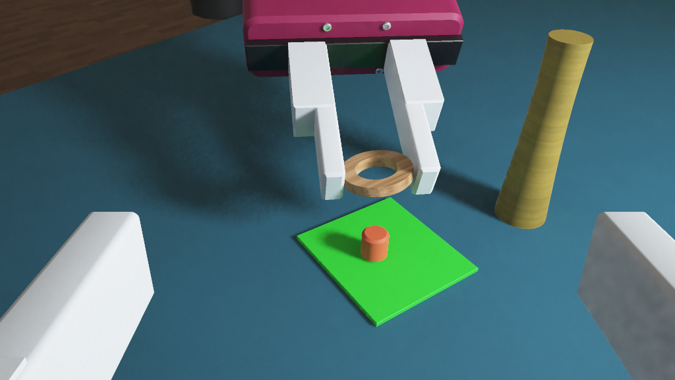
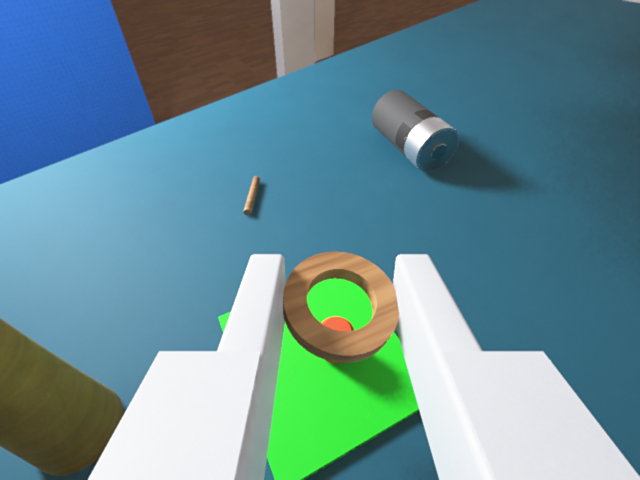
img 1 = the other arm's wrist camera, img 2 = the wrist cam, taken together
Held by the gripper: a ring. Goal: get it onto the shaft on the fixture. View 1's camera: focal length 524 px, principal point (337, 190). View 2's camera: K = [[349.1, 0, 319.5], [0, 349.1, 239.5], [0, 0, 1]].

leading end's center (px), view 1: (377, 177)
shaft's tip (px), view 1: (375, 232)
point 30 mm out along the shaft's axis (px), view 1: (379, 185)
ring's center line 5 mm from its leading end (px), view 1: (376, 169)
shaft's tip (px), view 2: (336, 330)
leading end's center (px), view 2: (339, 307)
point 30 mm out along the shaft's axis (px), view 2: (339, 285)
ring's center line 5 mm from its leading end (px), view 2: (341, 299)
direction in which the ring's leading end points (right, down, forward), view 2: [-0.12, 0.64, 0.76]
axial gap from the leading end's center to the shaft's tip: 29 mm
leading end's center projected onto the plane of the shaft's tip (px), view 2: (336, 349)
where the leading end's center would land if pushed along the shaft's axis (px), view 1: (373, 222)
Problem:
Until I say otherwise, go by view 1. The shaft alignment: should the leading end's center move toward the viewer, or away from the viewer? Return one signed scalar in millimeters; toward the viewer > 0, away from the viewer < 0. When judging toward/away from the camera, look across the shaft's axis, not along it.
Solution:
8
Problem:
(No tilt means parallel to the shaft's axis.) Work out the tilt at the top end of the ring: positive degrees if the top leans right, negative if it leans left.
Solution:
-8°
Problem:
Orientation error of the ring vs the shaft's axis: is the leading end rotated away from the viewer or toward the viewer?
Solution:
toward
